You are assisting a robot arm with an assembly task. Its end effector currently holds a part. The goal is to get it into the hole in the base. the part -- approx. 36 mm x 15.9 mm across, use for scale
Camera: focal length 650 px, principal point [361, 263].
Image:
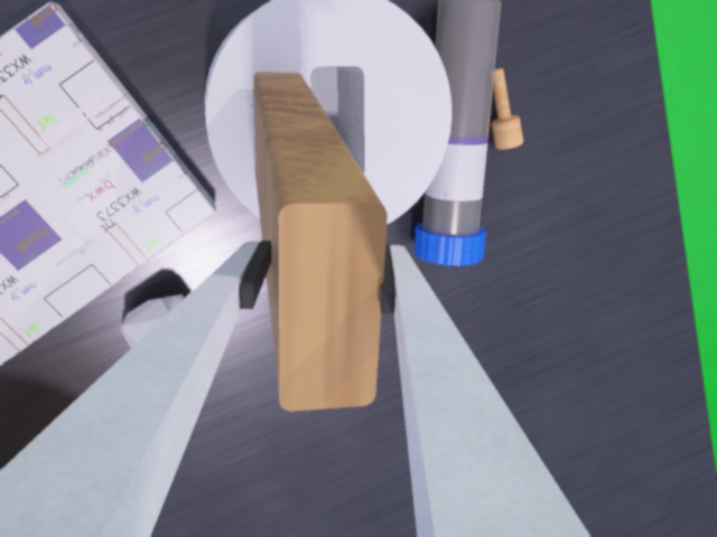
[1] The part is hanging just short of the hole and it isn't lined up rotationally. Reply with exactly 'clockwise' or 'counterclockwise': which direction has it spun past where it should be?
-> clockwise

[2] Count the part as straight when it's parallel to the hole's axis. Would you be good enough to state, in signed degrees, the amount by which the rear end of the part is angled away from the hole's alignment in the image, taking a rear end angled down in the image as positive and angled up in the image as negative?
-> +6°

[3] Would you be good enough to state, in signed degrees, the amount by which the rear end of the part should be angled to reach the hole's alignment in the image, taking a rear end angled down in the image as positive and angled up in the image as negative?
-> -6°

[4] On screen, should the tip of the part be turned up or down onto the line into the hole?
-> down

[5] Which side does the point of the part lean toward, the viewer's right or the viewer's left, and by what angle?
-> The viewer's right, 3°

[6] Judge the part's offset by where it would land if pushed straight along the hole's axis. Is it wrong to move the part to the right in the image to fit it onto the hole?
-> No

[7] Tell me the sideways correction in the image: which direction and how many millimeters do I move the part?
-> Right, 20.9 mm

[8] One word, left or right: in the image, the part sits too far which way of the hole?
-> left
